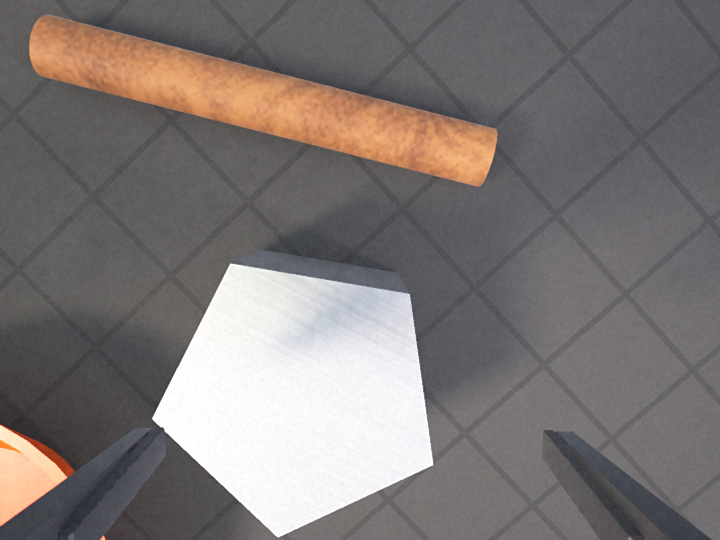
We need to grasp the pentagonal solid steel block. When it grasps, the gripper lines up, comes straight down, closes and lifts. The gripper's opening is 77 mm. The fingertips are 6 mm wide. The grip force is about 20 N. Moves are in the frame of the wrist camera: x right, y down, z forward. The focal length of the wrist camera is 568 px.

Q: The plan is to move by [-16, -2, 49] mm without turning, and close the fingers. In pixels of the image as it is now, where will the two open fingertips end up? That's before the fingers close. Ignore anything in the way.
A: [169, 384] and [433, 386]

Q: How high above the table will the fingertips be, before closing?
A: 23 mm

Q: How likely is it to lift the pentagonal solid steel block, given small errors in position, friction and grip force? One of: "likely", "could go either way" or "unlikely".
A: likely

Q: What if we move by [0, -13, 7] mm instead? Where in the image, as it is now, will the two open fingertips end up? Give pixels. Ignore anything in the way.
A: [177, 370] and [531, 372]

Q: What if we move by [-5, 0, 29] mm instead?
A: [187, 406] and [487, 408]

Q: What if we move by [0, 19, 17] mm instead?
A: [190, 500] and [518, 502]

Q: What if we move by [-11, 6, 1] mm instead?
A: [116, 466] and [489, 469]

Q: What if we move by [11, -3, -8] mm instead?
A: [207, 438] and [612, 441]

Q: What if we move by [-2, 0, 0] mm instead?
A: [154, 440] and [530, 443]
